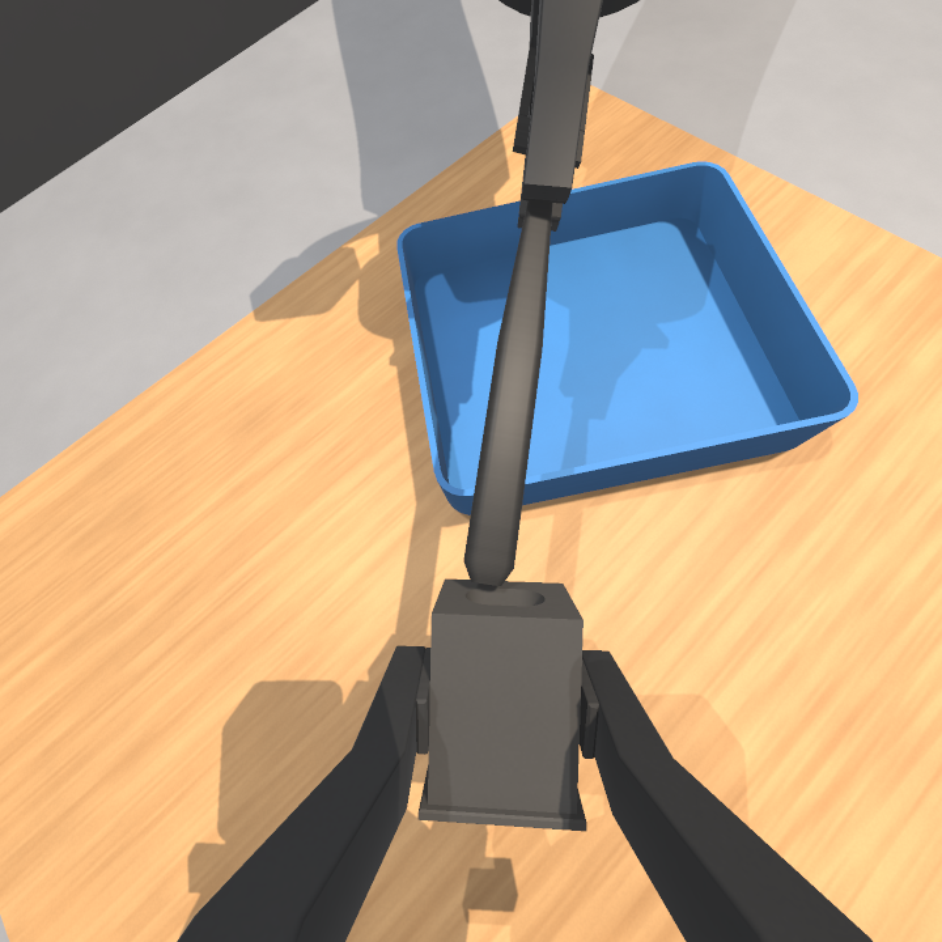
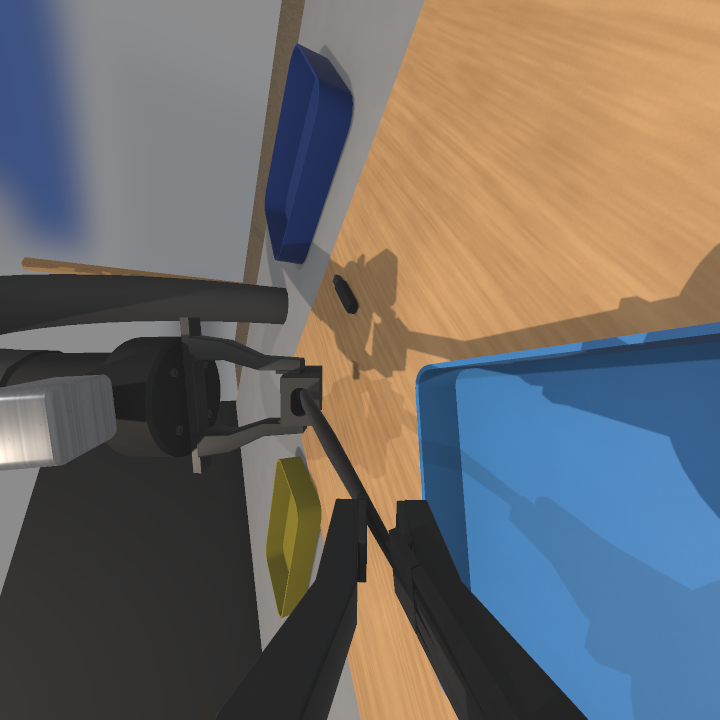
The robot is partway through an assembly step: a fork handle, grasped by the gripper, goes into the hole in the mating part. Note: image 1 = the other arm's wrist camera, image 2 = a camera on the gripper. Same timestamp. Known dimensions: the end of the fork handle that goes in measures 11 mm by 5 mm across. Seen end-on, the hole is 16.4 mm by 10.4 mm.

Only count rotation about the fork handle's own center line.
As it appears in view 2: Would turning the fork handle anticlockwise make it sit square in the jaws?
No
